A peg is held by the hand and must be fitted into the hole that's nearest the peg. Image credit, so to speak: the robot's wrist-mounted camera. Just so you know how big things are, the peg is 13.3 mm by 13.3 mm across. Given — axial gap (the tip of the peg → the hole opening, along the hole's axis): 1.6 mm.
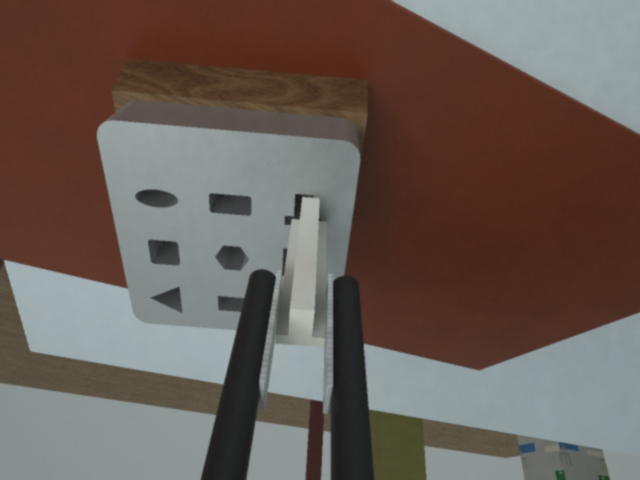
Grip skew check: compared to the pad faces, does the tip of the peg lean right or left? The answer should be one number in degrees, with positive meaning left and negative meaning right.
0
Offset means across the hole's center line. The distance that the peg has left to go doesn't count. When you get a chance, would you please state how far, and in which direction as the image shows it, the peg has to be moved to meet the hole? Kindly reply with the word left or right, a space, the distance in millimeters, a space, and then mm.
left 2.6 mm
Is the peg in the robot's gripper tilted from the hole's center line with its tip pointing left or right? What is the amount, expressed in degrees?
0 degrees
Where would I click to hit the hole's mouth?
(303, 210)
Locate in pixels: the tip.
(309, 213)
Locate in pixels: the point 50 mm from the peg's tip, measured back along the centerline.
(302, 302)
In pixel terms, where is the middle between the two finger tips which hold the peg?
(304, 285)
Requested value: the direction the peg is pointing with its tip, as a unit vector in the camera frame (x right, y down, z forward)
[0.02, -0.56, 0.83]
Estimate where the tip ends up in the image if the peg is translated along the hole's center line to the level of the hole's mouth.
(310, 211)
